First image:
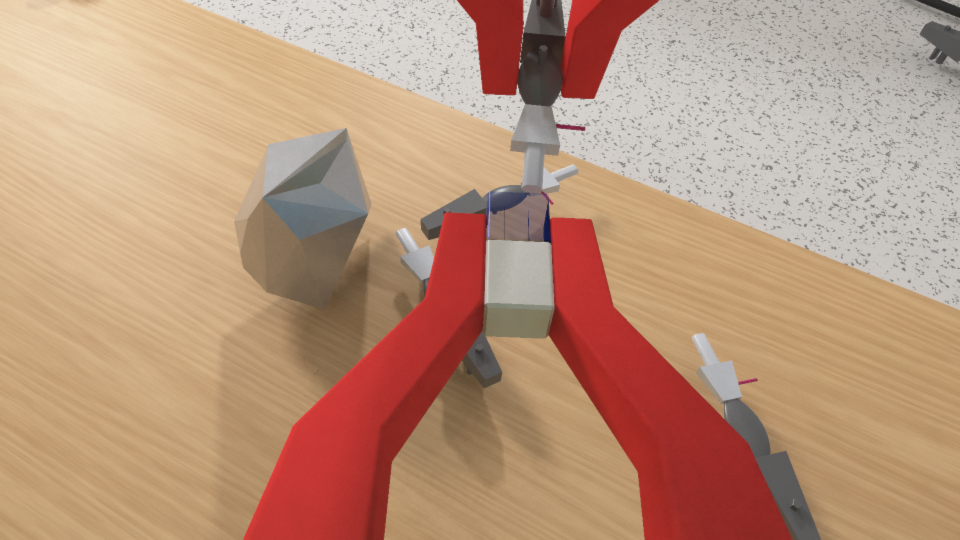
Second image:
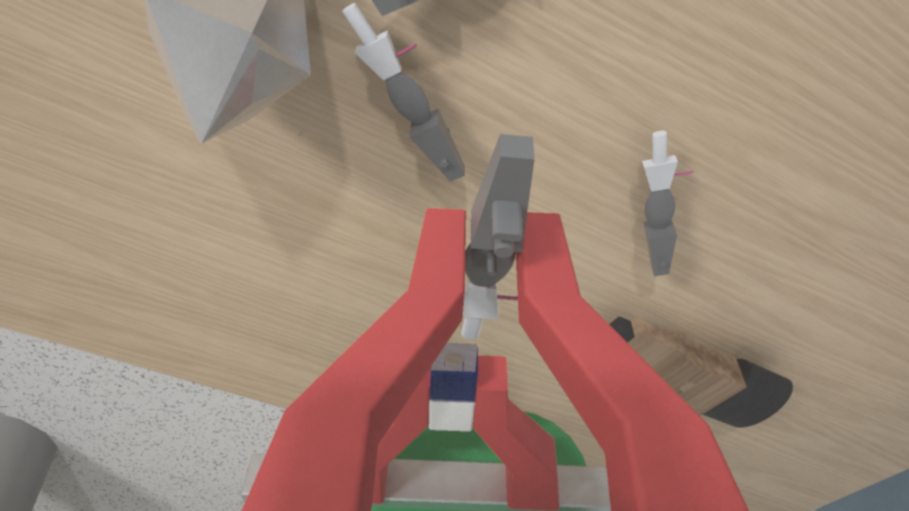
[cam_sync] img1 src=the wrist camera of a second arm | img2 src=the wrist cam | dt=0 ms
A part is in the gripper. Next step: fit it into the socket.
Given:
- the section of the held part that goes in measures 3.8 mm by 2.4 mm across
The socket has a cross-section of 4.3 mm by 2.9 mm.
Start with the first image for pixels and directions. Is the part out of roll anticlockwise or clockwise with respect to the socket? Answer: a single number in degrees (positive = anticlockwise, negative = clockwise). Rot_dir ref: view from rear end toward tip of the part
0
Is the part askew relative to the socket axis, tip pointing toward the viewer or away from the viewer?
Away
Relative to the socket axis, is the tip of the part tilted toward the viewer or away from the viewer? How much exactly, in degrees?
8 deg away
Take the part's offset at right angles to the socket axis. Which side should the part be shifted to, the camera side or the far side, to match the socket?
The camera side, 2.0 mm.
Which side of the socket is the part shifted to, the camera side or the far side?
The far side, 2.0 mm.
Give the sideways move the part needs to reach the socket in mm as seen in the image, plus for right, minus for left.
-2.9 mm
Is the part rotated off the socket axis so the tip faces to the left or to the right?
Left
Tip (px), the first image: (531, 189)
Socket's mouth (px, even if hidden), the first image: (516, 209)
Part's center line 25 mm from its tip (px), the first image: (539, 89)
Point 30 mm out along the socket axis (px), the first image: (515, 100)
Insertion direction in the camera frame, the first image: [-0.03, 0.79, -0.61]
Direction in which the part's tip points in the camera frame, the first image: [-0.10, 0.87, -0.49]
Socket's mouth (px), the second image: (454, 358)
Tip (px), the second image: (470, 334)
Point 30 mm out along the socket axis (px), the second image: (460, 265)
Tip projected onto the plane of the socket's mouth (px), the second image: (468, 352)
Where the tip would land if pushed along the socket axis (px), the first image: (532, 216)
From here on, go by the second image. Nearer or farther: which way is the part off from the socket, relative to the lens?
Farther
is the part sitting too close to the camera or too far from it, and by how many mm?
too far from the camera, 1.9 mm
